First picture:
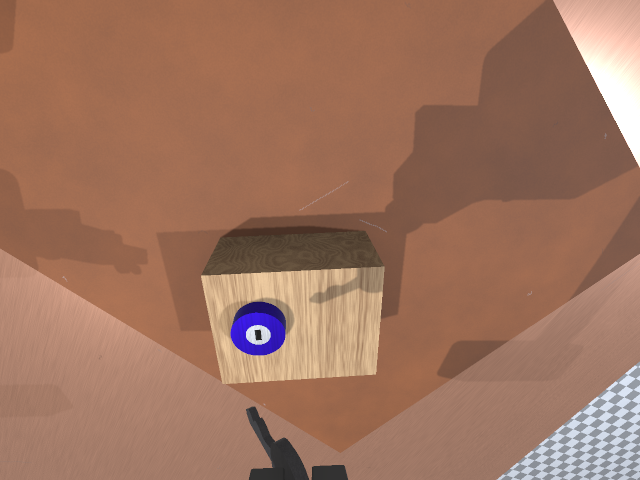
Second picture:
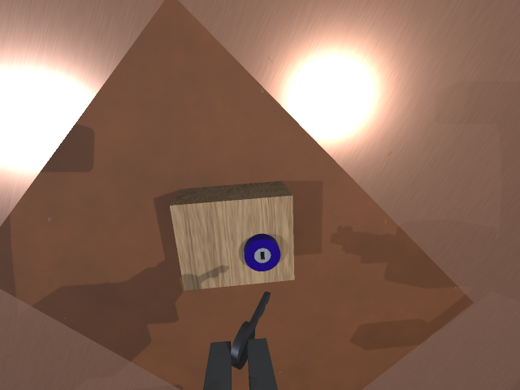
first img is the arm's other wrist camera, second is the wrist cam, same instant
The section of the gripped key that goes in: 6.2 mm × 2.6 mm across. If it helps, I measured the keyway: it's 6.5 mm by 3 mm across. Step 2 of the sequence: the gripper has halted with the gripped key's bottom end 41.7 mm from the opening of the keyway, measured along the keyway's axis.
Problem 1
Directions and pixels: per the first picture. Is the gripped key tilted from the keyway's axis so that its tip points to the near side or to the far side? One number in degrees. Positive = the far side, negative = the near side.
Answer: 18

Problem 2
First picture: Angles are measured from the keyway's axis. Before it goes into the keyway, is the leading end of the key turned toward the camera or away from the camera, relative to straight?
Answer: away
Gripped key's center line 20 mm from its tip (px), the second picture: (254, 322)

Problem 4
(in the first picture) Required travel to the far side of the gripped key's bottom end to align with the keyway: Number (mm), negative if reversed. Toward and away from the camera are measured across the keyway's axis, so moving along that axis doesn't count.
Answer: 1
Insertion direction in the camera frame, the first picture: [-0.05, -0.42, 0.91]
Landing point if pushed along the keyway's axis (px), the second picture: (261, 256)
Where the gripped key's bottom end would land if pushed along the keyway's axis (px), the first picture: (259, 334)
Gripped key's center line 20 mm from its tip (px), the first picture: (271, 447)
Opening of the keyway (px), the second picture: (262, 255)
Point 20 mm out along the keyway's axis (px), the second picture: (265, 271)
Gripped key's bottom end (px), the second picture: (268, 293)
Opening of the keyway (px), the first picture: (258, 334)
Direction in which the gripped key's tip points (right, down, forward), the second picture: [0.41, -0.48, 0.78]

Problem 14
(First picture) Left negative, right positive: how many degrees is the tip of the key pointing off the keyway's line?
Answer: -26°

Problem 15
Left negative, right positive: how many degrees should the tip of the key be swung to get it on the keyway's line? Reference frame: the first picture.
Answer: 26°
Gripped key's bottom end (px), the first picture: (249, 409)

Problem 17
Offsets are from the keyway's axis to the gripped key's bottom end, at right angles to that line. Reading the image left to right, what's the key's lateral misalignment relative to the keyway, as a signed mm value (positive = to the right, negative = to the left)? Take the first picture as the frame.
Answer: +1 mm

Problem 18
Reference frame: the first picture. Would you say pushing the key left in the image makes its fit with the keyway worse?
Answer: No
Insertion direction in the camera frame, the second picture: [-0.07, -0.30, 0.95]
